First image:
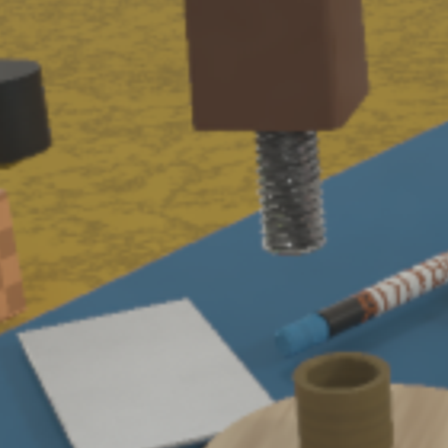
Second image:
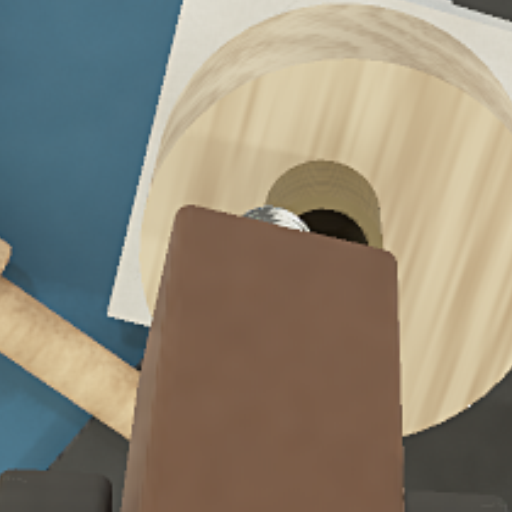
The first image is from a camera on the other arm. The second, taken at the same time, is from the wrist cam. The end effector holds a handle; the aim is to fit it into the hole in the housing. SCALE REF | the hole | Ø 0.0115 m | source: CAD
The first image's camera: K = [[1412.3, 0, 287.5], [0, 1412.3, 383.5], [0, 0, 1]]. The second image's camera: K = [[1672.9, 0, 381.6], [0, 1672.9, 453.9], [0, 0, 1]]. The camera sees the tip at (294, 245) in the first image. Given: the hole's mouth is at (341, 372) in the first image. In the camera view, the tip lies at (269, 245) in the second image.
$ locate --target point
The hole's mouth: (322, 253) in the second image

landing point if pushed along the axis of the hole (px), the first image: (303, 351)
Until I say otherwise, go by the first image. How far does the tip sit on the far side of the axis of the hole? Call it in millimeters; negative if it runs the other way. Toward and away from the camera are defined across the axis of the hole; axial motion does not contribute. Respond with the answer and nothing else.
+9
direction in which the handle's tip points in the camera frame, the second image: [-0.04, -0.49, 0.87]
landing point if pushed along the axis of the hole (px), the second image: (273, 187)
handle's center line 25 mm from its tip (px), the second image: (264, 343)
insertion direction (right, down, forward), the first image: [0.08, 0.90, 0.43]
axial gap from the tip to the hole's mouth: 18 mm
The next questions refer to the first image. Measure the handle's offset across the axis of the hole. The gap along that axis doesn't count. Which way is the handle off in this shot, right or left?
It's off to the left.
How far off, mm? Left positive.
6 mm
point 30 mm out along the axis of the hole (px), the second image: (324, 361)
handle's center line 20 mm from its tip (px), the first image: (284, 120)
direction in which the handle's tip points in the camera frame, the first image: [0.08, 0.90, 0.43]
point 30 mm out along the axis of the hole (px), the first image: (329, 188)
